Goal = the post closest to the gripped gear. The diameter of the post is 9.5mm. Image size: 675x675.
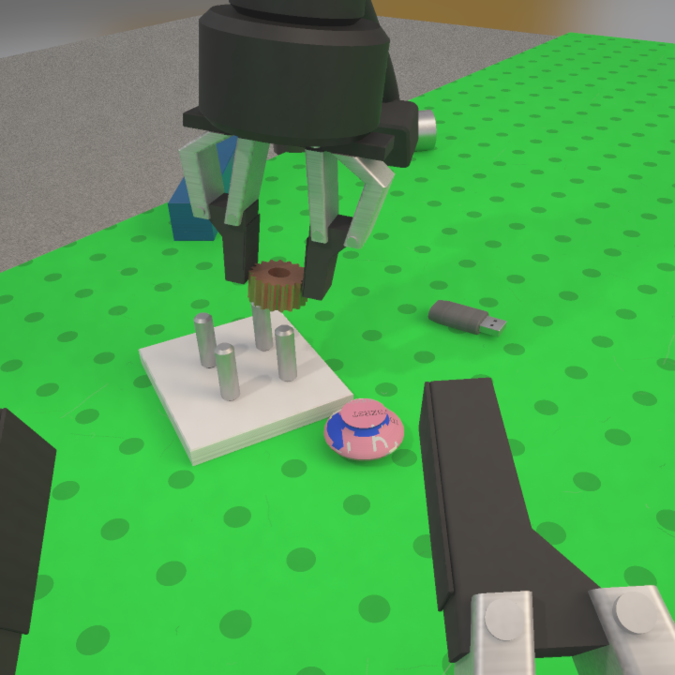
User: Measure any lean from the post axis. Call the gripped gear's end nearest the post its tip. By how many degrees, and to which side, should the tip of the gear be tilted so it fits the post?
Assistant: 8° to the right
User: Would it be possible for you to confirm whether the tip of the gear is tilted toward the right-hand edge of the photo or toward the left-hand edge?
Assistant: It is tilted toward the left-hand edge.
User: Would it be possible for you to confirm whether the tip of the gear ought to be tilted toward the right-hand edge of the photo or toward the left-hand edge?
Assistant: It ought to be tilted toward the right-hand edge.
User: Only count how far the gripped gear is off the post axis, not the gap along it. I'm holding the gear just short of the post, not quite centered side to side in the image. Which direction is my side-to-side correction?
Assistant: Rightward.
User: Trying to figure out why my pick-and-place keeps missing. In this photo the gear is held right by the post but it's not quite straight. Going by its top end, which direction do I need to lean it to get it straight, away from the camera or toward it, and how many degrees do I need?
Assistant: Toward the camera, 3°
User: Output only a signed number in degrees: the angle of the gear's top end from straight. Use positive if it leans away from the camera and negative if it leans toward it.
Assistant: 3
